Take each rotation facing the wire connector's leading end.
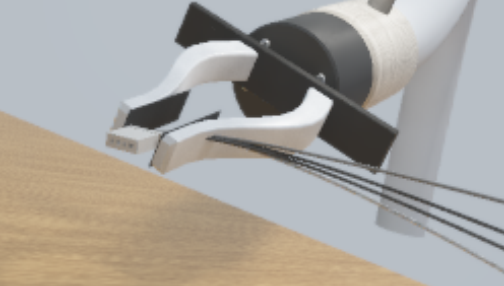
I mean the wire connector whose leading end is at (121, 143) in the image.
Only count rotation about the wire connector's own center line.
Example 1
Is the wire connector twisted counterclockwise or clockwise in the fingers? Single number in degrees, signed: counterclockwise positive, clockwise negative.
22

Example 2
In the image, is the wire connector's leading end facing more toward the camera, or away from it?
Toward
